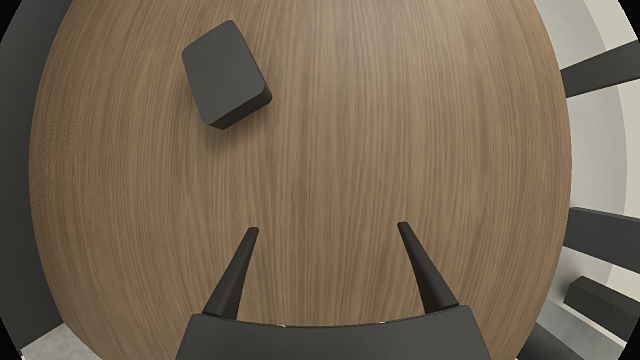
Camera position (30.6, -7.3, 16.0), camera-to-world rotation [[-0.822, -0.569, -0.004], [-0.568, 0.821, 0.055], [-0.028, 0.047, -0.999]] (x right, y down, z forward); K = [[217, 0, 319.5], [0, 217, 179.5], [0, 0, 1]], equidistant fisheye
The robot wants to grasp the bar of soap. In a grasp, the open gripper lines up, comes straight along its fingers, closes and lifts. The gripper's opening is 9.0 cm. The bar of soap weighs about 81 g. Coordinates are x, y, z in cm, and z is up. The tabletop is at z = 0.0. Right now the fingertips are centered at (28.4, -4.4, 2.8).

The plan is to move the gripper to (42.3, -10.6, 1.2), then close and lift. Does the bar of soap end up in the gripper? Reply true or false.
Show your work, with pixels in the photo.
Open fingertips: (185, 68) and (283, 48)
Their height above the table: 1.2 cm
Way in: clear.
The fingers overlap it by 1.5 cm from their tips.
Width at the pads: 5.6 cm
Once gripped, the pads press on it about 15° from head-on.
Weight: about 81 g
Center of mass: (223, 72)
The pads can hold that.
Answer: true
